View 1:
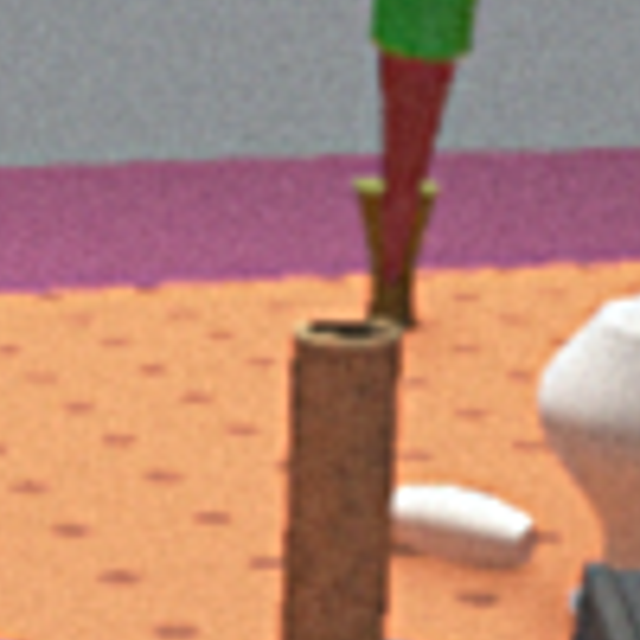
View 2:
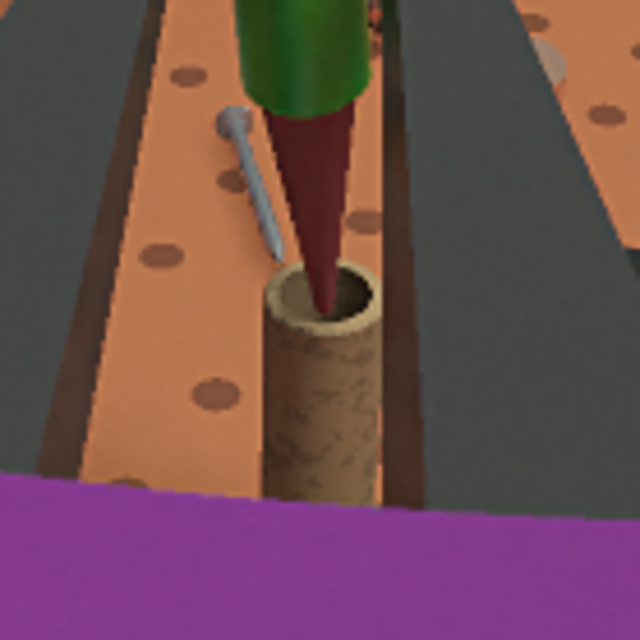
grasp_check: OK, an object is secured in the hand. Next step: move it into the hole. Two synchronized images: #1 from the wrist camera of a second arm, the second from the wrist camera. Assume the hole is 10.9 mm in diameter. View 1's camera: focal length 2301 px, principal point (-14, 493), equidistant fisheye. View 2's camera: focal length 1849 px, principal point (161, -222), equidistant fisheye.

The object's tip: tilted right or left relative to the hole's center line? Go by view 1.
left

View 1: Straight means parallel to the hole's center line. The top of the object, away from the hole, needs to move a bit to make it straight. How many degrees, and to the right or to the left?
5° to the left

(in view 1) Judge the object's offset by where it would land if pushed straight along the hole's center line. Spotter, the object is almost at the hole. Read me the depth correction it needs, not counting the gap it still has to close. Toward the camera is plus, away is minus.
+6.5 mm

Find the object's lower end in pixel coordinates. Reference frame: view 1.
(389, 285)

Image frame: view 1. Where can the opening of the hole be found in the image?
(347, 328)

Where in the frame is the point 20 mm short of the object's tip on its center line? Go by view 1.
(408, 133)

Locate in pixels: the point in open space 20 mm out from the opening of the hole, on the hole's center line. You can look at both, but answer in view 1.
(353, 173)

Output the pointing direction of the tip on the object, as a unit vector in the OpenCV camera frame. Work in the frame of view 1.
[-0.08, 0.94, 0.33]

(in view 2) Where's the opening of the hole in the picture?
(325, 293)

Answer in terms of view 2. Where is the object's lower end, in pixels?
(324, 308)

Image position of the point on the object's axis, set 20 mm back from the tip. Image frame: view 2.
(313, 166)

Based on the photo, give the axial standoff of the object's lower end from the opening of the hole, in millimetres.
4.5 mm

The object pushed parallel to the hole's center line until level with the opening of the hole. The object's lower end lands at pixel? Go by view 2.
(323, 339)

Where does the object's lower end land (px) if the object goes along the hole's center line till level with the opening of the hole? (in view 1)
(387, 319)

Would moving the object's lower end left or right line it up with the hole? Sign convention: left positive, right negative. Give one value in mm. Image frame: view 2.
0.0
